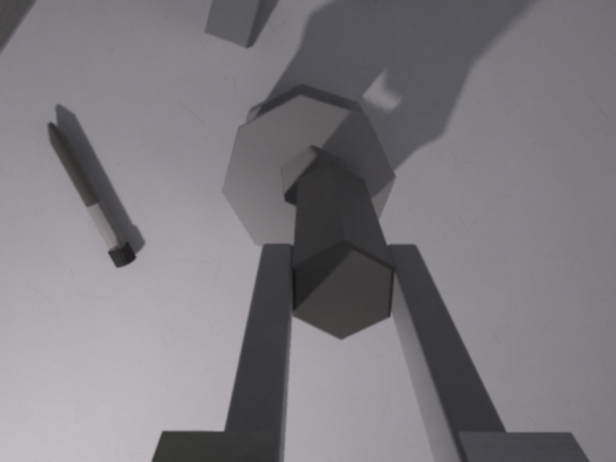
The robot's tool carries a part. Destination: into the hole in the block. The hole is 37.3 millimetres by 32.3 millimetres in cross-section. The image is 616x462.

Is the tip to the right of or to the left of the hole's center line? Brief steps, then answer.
Tip at (330, 196), hole at (314, 181)
Gap along the axis ≈ 5.7 mm
Pushed straight in, it lands at (330, 193)
Its miss has a component of 14.3 px to the right
Scale that way ≈ 1.99 px/mm
Offset = 14.3 / 1.99 = 7.2 mm
So: right
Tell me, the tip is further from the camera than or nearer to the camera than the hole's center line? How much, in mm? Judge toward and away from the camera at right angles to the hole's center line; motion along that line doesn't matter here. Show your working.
Tip at (330, 196), hole at (314, 181)
Gap along the axis ≈ 5.7 mm
Pushed straight in, it lands at (330, 193)
Its miss has a component of 12.9 px further from the camera
Scale that way ≈ 1.91 px/mm
Offset = 12.9 / 1.91 = 6.8 mm
So: further, 6.8 mm
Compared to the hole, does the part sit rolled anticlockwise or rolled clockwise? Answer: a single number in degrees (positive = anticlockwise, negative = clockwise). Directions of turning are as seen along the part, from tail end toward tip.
-5
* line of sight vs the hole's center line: 17°
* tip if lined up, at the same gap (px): (315, 184)
